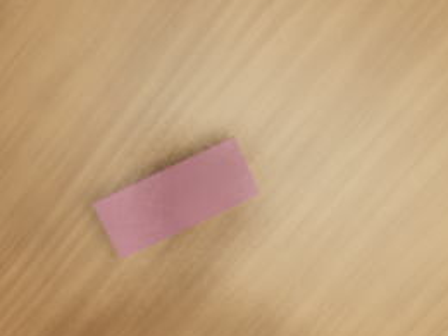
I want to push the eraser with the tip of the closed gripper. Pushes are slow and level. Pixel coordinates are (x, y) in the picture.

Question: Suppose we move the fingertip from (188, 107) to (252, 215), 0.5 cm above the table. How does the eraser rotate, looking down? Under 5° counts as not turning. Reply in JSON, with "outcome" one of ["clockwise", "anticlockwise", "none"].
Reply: {"outcome": "clockwise"}
